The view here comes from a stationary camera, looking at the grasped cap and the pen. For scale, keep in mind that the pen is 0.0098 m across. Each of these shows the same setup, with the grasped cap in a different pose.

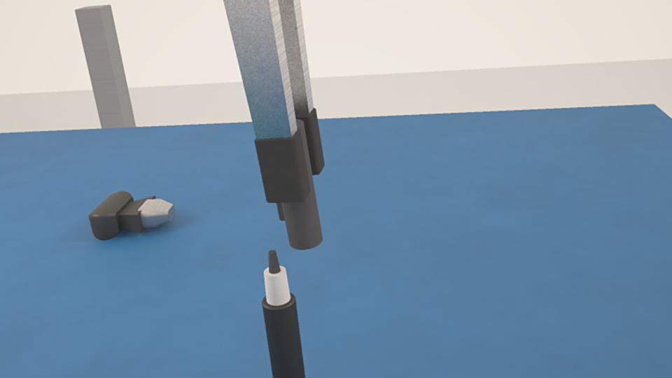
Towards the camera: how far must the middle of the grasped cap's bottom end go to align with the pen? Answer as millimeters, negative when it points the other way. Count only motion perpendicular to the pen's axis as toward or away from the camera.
0
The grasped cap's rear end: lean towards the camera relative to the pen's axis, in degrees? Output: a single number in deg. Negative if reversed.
1.2
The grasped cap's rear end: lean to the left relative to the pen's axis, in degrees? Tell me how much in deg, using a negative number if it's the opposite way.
3.4

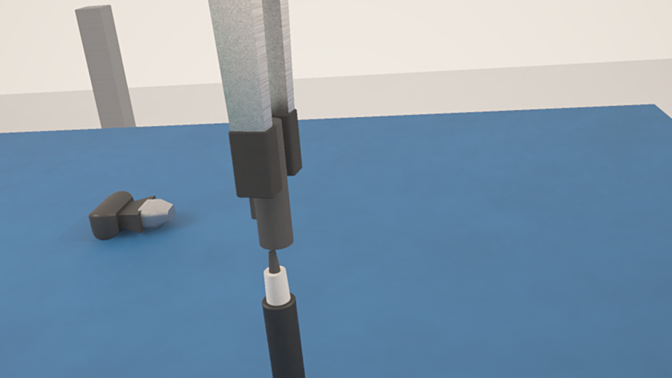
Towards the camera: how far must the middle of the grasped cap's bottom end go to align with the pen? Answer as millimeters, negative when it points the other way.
-1
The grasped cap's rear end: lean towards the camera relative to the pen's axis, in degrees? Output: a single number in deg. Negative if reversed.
-1.8
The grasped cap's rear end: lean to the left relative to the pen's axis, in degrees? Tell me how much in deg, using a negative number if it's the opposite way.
-1.0
